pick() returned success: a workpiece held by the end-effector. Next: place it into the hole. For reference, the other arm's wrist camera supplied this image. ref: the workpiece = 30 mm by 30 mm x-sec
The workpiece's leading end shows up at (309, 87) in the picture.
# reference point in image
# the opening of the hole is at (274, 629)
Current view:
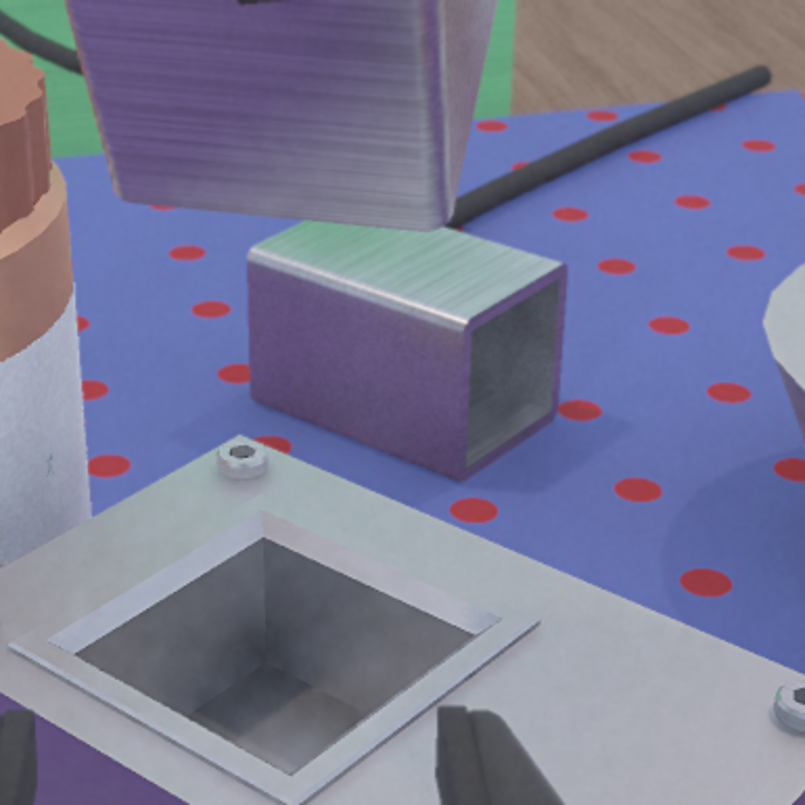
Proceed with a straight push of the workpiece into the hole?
No. Swing the workpiece's top 5° right and 27° away from the camera, pivoting on its tip. Turn it 28° clockwise, as seen from its top. Move the workpiece 4.0 mm left. Then slide it straight in.

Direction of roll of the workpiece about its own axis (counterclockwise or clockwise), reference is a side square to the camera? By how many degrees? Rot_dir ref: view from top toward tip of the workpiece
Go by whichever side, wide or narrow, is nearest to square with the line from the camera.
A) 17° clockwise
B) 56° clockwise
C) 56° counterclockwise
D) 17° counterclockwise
A

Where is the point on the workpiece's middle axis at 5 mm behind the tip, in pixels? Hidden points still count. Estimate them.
(304, 47)

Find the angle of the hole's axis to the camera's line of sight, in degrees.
55°

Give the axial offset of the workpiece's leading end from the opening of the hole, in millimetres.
59.5 mm

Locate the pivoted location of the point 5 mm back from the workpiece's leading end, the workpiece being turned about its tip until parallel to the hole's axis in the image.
(309, 32)

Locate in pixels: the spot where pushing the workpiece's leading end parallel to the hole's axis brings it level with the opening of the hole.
(312, 631)
